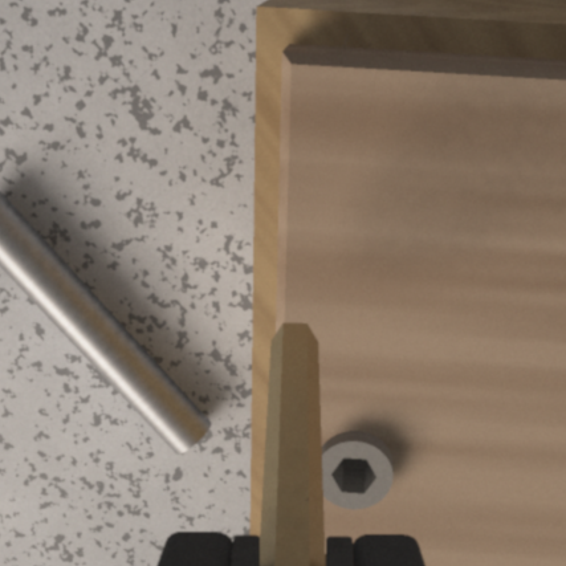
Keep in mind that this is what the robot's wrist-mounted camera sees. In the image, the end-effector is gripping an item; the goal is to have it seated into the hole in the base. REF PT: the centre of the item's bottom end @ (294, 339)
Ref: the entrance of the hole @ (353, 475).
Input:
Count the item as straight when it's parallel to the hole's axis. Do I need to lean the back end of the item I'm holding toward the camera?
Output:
Yes.
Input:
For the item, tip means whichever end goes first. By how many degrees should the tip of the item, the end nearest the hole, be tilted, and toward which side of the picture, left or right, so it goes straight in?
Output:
5° to the right
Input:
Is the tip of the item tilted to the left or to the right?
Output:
The tip is tilted to the left.
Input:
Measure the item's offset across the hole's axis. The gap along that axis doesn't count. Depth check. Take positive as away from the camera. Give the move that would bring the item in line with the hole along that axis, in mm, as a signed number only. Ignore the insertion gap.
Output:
+25
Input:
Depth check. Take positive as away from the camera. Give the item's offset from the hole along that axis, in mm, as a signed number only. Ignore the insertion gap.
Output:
-25
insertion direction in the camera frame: [0.04, -0.42, 0.91]
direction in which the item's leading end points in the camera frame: [-0.04, -0.50, 0.86]
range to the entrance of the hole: 15.2 cm
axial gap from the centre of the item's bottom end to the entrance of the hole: 10 mm
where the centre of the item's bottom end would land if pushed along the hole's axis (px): (300, 314)
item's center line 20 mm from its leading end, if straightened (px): (279, 405)
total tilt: 7°
